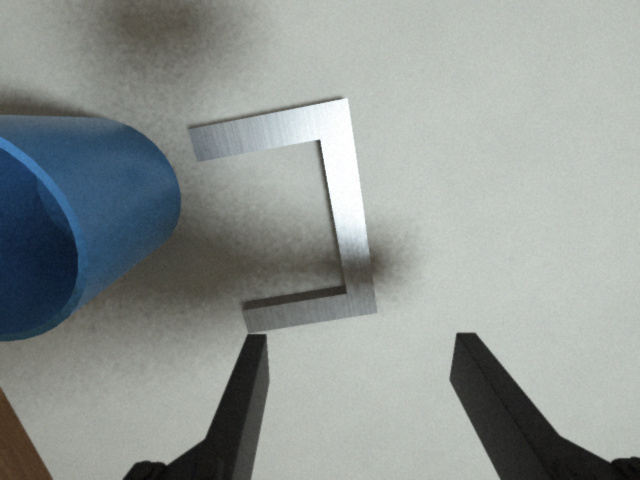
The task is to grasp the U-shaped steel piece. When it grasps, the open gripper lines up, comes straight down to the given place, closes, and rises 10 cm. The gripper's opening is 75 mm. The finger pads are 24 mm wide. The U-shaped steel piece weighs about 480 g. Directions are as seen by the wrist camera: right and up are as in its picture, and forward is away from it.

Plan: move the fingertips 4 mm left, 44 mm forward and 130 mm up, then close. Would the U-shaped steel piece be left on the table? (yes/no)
yes
